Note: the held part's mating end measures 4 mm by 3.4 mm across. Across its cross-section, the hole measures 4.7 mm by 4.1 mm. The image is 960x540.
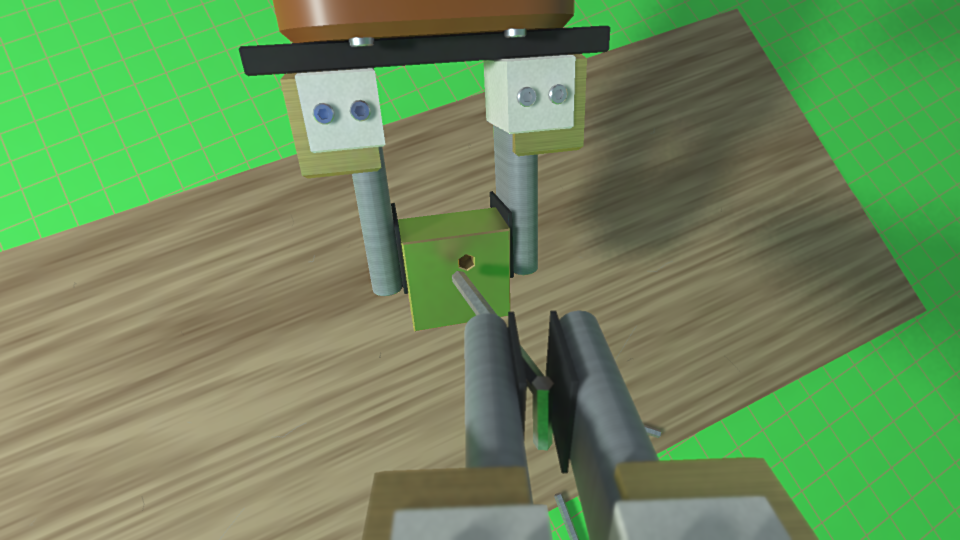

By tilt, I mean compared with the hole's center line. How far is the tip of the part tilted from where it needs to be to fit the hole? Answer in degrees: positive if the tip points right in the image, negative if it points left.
-10°
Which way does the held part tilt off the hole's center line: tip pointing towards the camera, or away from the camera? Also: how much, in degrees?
4 degrees towards
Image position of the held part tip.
(457, 276)
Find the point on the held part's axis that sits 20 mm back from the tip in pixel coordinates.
(489, 318)
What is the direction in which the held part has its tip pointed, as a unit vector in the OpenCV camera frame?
[-0.40, -0.47, 0.79]
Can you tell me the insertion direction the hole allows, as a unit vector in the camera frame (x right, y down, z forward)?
[-0.22, -0.49, 0.85]
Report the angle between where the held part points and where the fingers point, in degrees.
22
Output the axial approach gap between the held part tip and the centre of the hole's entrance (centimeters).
0.54
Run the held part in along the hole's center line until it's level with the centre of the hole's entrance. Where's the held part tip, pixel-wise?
(454, 266)
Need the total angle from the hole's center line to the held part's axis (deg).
11
